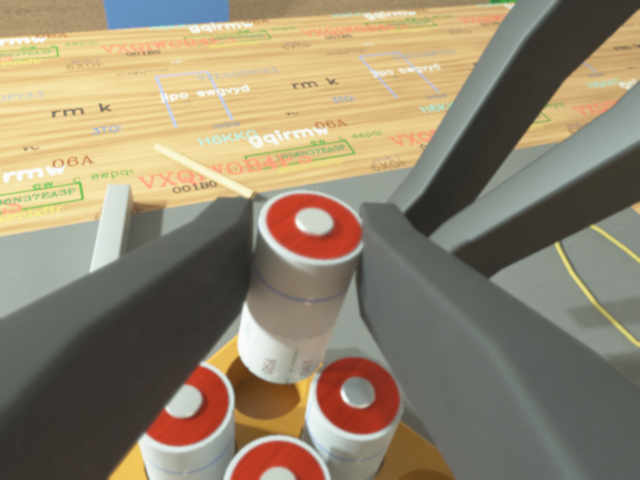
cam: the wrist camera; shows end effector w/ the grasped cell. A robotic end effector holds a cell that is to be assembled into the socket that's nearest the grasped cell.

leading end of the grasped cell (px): [281, 345]
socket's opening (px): [265, 381]
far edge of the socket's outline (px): [268, 346]
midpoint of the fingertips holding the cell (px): [305, 241]
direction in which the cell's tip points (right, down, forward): [-0.21, 0.72, 0.66]
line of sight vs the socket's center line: 30.0 degrees
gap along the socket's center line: 26.5 mm
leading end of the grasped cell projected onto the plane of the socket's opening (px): [277, 390]
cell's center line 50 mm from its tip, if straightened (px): [293, 226]
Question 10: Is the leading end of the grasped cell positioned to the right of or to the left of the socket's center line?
right
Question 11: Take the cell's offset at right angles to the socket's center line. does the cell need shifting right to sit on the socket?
no
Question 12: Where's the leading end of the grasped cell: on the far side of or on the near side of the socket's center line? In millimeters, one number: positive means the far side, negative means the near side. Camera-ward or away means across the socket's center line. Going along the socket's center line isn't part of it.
-3.1
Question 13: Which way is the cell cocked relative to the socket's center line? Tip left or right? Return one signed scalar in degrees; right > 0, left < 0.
-5.7
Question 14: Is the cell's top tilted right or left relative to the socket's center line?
right
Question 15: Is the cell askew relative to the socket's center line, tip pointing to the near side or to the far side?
near side
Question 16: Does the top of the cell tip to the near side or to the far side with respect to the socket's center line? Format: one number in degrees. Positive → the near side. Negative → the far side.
-1.9
